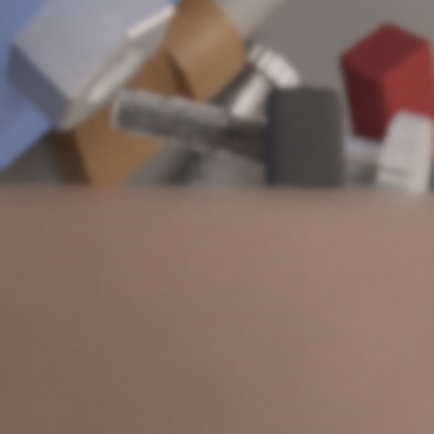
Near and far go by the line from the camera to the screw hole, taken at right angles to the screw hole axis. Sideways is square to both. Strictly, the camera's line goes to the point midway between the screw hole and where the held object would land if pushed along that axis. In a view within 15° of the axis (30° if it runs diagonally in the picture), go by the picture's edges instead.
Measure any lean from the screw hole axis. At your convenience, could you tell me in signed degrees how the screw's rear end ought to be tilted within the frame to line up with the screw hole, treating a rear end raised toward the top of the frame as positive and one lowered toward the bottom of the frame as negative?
-30°
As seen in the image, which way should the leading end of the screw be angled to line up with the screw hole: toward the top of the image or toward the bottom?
top
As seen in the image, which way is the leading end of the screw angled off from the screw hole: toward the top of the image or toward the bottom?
bottom
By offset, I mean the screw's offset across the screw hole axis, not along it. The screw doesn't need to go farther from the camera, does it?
Yes, it does.
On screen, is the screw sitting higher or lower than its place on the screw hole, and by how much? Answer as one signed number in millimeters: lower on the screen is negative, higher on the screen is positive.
-2 mm
